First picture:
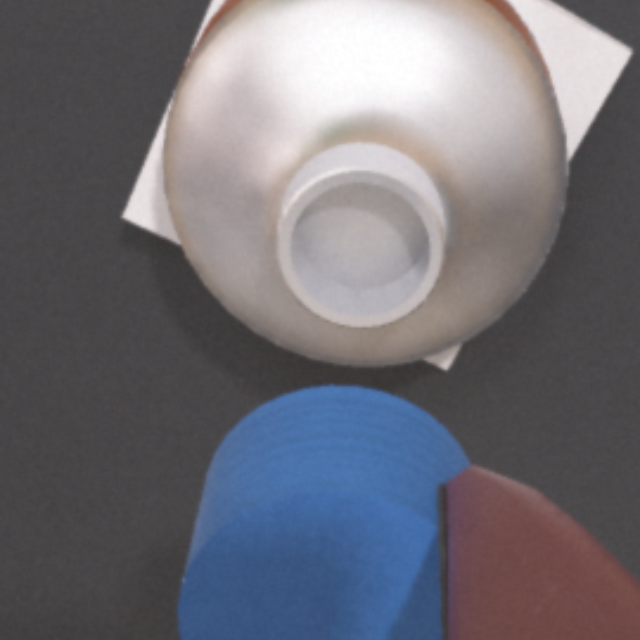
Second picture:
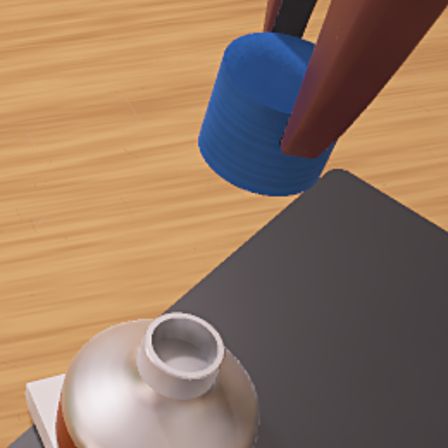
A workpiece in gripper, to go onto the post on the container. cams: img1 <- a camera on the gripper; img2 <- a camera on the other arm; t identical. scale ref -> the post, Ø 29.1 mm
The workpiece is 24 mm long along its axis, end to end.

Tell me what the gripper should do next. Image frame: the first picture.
It's lined up and straight, so push it straight on.
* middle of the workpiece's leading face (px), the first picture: [341, 508]
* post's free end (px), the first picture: [360, 251]
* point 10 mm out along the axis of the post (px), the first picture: [358, 274]
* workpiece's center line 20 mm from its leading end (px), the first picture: [334, 602]
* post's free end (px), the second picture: [184, 344]
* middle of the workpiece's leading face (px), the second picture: [259, 153]
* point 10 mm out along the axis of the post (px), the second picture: [191, 326]
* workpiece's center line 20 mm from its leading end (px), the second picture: [285, 88]
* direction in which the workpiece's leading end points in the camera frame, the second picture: [-0.17, 0.59, 0.79]
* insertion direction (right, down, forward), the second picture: [-0.17, 0.59, 0.79]
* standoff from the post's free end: 83.3 mm
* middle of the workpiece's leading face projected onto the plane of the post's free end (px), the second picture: [185, 344]
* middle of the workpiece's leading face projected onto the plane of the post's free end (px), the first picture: [360, 252]
